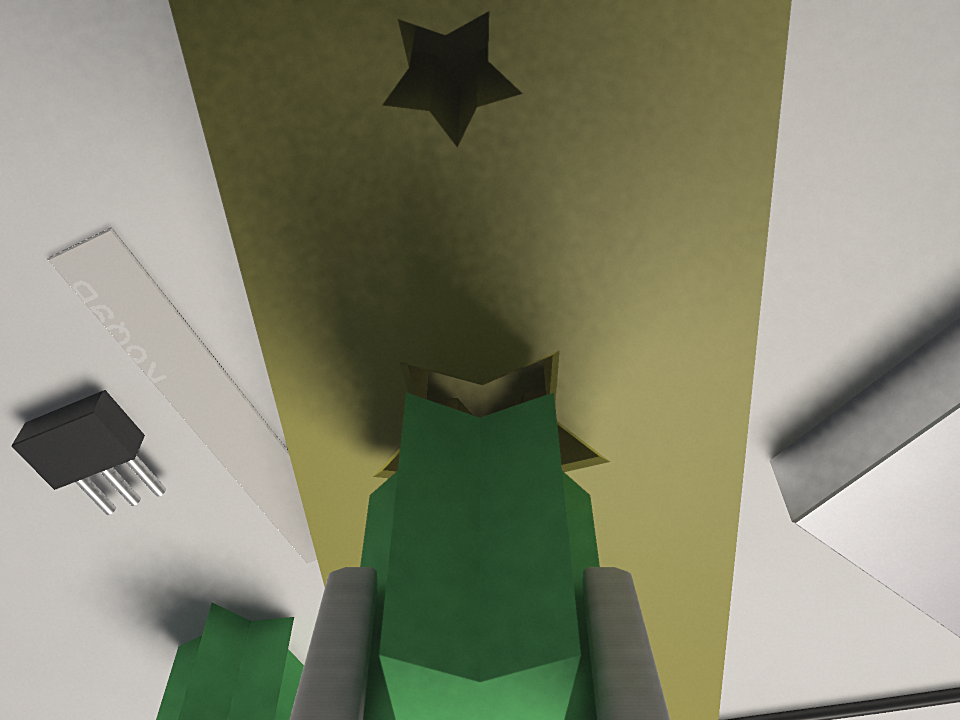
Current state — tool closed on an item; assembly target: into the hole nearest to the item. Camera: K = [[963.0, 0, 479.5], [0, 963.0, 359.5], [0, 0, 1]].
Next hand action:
Twist the item 5° counterclockwise, as seen from its rear end. Move the item 1.4 mm right. Then push it straight in.

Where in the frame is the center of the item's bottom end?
(479, 468)

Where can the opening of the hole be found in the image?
(487, 440)

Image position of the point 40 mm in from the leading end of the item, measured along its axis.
(479, 659)

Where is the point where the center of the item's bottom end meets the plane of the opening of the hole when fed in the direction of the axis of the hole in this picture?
(479, 440)
